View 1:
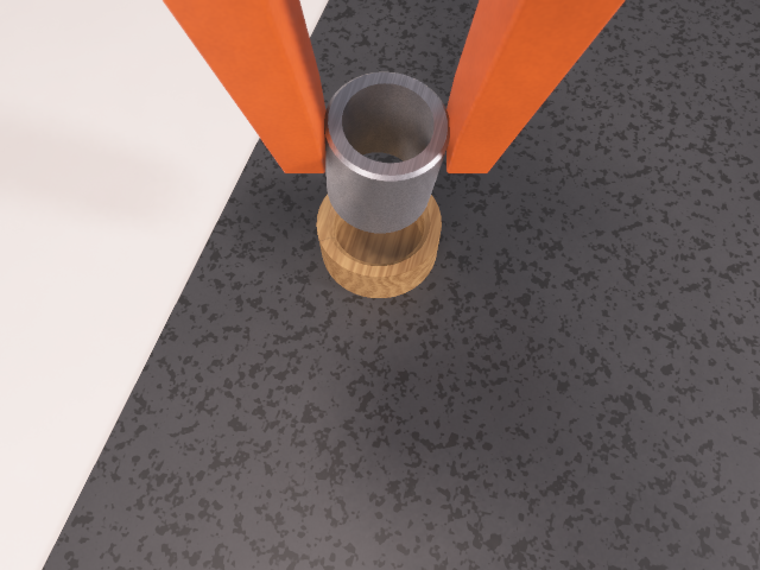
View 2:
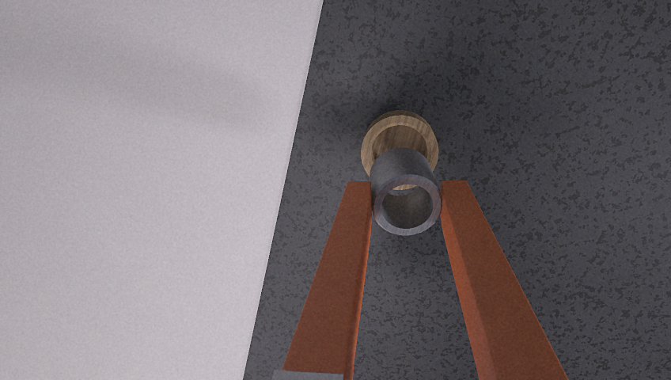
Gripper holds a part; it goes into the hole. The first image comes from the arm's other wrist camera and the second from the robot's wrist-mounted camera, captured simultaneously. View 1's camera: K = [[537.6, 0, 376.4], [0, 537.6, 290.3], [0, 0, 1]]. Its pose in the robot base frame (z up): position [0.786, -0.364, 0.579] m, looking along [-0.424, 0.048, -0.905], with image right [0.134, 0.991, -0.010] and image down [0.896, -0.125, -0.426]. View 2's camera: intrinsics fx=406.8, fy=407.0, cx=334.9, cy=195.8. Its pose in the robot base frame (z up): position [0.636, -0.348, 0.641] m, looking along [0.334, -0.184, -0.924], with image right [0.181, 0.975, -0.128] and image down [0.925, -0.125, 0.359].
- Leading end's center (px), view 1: (379, 185)
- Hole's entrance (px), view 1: (379, 221)
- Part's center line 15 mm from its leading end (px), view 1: (383, 156)
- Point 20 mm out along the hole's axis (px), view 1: (378, 183)
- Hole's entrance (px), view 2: (399, 153)
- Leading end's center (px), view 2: (400, 176)
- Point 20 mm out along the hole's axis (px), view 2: (399, 164)
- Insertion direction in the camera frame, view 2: [0.13, -0.36, 0.92]
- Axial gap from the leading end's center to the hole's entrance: 24.7 mm
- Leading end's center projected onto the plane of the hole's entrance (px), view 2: (399, 161)
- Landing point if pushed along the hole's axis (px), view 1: (379, 232)

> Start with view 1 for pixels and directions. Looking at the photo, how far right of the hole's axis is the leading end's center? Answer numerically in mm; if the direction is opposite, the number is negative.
+0.1

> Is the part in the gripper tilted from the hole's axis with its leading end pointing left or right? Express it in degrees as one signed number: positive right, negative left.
-4

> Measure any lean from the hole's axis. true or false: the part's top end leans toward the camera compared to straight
true

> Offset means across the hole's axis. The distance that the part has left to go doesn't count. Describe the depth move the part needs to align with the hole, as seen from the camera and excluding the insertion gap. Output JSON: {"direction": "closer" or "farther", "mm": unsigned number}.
{"direction": "farther", "mm": 4.2}

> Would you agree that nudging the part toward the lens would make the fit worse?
Yes

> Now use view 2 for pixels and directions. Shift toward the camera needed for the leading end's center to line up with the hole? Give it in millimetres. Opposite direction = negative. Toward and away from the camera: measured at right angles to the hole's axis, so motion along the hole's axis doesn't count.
+4.2
